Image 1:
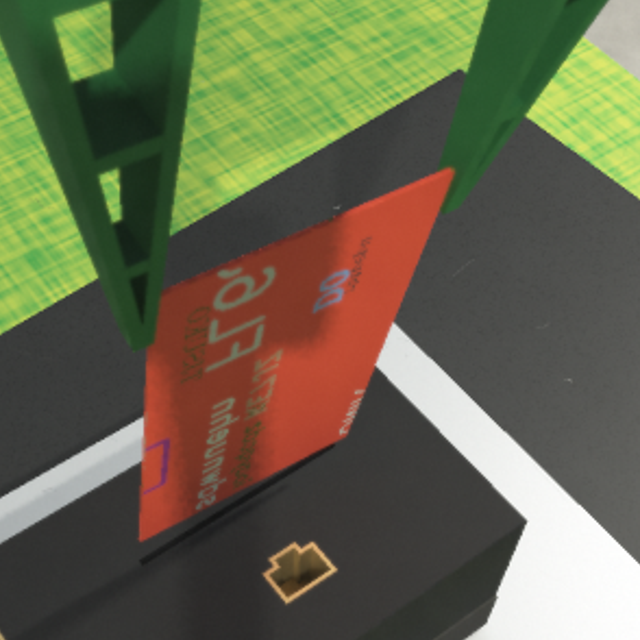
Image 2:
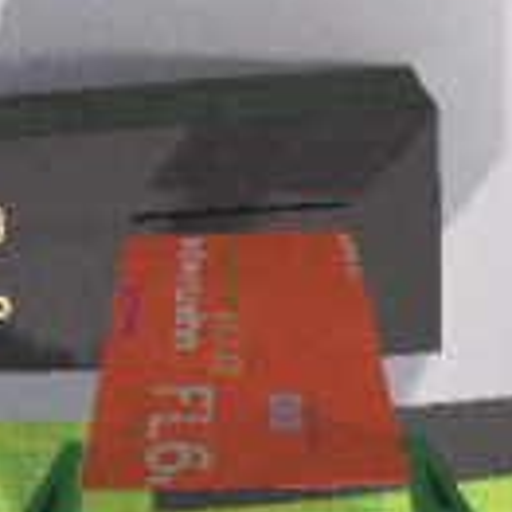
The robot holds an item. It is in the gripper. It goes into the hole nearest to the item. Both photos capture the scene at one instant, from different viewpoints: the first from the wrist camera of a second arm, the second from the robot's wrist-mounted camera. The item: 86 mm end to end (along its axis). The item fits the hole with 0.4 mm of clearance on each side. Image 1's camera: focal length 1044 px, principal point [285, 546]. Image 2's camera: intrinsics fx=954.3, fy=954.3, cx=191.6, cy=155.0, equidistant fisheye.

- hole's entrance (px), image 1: [240, 501]
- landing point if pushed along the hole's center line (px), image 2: [239, 221]
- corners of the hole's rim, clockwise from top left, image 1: [141, 558], [329, 442], [333, 447], [145, 564]
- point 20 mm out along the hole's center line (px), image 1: [238, 452]

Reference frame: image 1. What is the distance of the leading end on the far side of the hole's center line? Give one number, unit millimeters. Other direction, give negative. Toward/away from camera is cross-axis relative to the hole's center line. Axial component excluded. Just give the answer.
-2

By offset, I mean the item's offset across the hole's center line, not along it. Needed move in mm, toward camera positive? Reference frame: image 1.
-2 mm
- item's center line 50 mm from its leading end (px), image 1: [277, 362]
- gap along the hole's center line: 10 mm
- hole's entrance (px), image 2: [238, 211]

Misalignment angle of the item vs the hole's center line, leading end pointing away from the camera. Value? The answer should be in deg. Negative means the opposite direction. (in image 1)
+6

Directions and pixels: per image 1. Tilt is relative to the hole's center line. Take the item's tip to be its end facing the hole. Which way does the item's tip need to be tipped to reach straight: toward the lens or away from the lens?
Toward the lens, by 6°.

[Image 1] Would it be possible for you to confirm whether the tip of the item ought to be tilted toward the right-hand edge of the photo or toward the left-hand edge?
It ought to be tilted toward the right-hand edge.

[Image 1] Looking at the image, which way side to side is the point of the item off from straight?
Left

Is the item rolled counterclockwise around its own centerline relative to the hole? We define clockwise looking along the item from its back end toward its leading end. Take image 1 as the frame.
no
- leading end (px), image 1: [246, 485]
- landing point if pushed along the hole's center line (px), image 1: [247, 509]
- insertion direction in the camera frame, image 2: [0.09, -0.26, 0.96]
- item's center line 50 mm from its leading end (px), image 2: [241, 359]
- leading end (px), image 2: [237, 235]
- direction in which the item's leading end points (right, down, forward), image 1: [-0.14, 0.39, 0.91]
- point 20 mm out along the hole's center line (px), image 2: [234, 238]

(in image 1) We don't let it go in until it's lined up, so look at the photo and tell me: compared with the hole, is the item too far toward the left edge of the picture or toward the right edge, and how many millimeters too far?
Toward the right edge, 1 mm
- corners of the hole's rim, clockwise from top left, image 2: [132, 214], [346, 200], [346, 207], [133, 220]

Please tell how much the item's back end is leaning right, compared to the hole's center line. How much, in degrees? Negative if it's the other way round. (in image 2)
+5

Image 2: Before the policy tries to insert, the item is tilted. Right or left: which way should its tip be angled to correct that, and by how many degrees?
Right, 5 degrees

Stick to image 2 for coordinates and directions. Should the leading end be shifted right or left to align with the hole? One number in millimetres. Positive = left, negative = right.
+1
